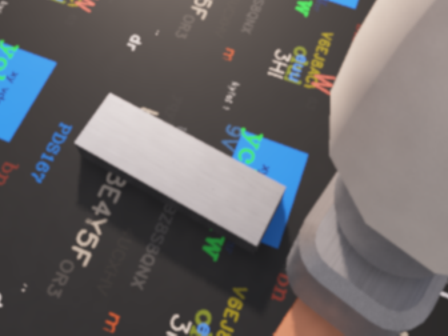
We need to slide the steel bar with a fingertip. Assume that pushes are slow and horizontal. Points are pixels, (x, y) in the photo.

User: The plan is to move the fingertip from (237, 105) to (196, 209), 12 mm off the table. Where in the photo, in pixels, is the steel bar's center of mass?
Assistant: (179, 170)

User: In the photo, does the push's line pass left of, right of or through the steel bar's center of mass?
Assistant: Right of it

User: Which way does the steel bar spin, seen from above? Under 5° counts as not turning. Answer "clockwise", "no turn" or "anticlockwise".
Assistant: clockwise
